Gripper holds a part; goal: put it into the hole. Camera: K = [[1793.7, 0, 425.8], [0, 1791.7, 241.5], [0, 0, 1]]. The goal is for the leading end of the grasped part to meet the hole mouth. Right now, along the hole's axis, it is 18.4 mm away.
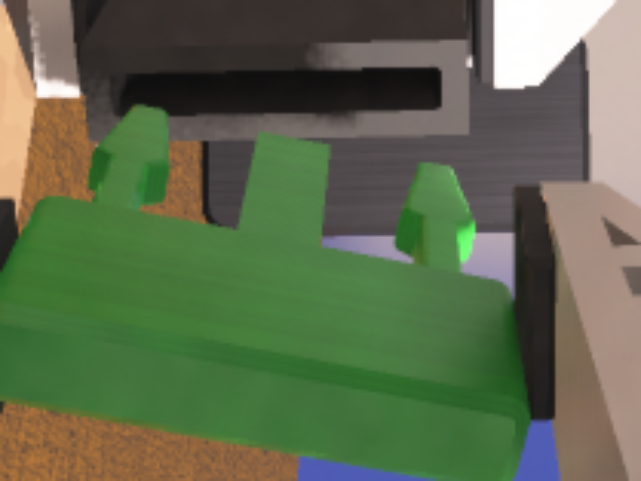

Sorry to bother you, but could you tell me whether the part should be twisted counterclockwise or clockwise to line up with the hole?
Counterclockwise

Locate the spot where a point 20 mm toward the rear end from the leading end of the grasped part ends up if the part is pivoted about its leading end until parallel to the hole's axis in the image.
x=276, y=245

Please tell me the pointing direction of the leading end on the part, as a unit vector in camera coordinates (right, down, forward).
[-0.02, -0.38, 0.92]

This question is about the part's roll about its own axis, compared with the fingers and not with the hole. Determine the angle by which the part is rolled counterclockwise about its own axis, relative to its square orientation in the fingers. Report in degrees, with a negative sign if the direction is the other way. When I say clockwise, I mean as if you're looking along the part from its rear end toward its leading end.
-13

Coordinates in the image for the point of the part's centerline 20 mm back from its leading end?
x=276, y=245

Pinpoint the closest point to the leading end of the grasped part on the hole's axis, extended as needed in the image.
x=263, y=156

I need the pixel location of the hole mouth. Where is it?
x=276, y=92

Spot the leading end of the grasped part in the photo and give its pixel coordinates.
x=290, y=157

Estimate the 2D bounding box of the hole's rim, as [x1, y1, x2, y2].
[108, 66, 442, 117]

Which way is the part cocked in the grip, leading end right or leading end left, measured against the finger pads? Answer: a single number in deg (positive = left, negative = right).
0

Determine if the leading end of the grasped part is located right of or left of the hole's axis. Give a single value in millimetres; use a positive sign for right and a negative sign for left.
2.3

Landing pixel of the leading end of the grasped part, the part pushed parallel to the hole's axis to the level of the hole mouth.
x=300, y=92

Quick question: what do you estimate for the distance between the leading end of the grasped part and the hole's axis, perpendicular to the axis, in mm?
2.3
